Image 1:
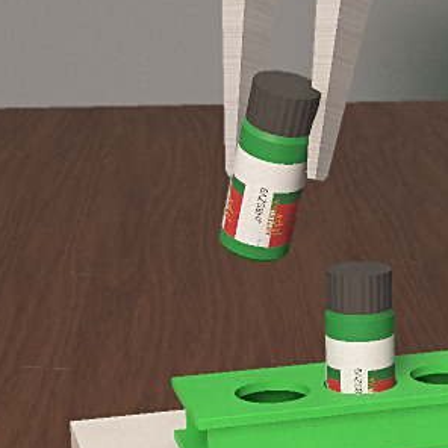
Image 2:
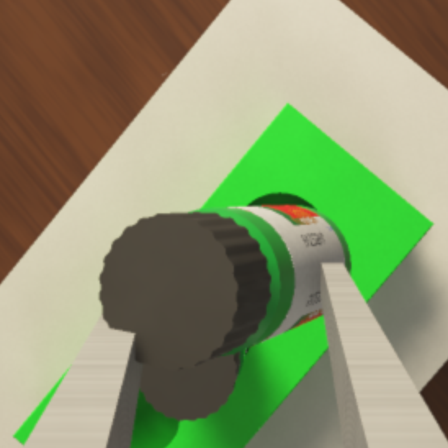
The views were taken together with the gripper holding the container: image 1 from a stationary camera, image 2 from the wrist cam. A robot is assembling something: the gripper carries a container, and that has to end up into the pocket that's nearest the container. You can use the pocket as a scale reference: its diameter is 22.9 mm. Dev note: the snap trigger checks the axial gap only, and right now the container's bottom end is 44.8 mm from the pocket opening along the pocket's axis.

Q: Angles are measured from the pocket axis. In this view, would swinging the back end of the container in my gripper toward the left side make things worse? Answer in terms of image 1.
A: No
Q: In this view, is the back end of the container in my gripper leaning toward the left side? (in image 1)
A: No
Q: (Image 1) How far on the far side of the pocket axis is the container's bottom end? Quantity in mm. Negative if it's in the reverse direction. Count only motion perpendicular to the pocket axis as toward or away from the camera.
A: 1.5
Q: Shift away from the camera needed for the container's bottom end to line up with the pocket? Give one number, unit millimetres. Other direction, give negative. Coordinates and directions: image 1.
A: -1.5
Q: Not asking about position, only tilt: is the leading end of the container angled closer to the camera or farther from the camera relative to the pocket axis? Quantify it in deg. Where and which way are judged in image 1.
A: Farther, 15 deg
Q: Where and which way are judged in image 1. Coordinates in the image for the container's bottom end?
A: [253, 248]
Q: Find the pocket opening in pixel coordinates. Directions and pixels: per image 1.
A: [272, 391]
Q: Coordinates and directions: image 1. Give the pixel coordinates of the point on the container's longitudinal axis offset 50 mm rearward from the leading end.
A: [285, 96]
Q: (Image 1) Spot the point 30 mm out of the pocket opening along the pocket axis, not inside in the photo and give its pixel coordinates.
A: [269, 296]
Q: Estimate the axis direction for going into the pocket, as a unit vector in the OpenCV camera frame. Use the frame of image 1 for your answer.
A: [-0.01, 0.97, 0.23]
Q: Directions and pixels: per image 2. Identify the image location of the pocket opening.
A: [279, 240]
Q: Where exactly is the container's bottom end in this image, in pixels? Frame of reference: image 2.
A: [298, 262]
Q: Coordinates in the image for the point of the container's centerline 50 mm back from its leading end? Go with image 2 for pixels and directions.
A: [178, 288]
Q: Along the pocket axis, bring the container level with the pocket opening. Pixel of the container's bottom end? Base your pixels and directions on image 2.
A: [298, 234]
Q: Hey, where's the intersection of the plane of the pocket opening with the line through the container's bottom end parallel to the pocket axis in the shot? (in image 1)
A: [257, 390]
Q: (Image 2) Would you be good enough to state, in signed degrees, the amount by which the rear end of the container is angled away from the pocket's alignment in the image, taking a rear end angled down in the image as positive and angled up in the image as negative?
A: -4°
